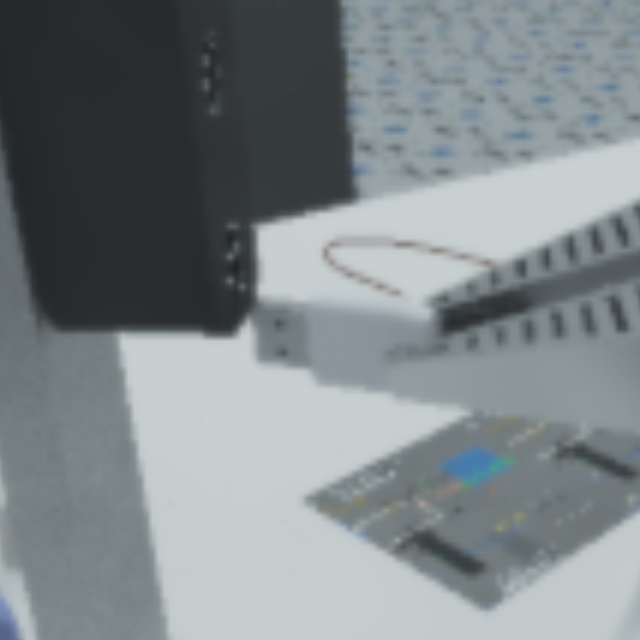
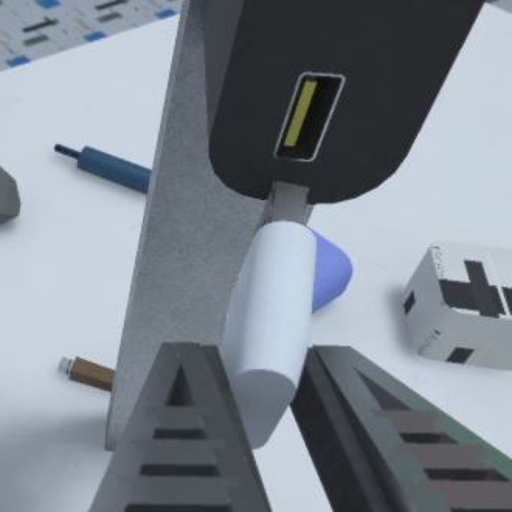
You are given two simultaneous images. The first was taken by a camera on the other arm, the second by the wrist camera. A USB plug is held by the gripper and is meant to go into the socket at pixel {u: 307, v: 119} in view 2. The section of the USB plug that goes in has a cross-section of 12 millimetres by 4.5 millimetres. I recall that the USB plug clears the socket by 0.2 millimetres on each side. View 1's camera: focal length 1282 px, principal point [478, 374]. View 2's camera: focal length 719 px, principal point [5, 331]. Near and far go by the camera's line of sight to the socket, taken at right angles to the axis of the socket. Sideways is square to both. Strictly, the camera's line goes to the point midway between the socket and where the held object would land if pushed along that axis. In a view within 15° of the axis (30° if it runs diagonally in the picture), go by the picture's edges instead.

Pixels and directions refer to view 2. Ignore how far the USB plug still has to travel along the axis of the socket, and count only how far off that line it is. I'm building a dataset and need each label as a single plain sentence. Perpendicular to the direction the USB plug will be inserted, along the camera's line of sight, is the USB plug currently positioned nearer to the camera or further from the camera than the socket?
It is positioned further from the camera.
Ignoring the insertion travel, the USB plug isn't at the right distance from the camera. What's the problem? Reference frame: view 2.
It's too far from the camera.
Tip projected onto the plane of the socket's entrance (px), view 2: [276, 202]
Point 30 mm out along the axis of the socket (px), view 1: [393, 264]
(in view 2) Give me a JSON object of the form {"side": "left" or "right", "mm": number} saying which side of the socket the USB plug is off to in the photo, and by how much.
{"side": "left", "mm": 6}
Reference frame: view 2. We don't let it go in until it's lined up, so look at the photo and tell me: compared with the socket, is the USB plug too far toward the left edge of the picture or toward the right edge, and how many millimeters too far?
Toward the left edge, 6 mm
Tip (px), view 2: [278, 216]
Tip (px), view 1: [257, 329]
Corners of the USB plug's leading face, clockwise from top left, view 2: [275, 179], [308, 186], [280, 250], [250, 243]
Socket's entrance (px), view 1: [234, 260]
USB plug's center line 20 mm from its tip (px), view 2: [264, 315]
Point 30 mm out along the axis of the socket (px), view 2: [339, 280]
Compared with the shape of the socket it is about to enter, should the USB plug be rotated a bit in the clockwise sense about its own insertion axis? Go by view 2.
No
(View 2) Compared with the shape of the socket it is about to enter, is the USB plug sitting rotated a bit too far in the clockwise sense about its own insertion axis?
Yes
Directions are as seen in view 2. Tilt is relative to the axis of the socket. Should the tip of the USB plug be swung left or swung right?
It should be swung left.
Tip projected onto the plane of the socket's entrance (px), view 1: [242, 329]
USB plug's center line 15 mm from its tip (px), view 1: [330, 338]
